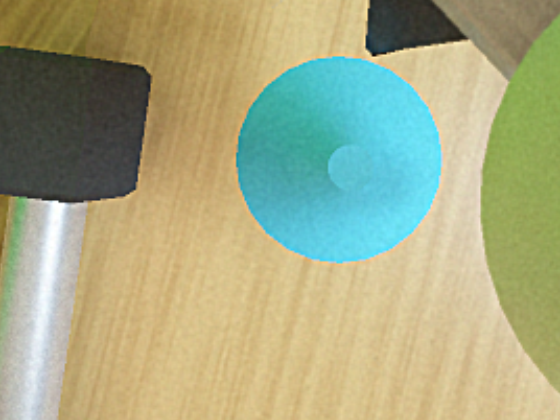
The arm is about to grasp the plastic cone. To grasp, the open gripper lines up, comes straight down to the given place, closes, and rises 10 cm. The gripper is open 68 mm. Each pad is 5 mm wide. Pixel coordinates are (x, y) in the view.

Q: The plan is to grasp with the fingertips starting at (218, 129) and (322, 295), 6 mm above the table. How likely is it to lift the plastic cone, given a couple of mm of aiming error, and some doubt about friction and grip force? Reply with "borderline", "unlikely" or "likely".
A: unlikely
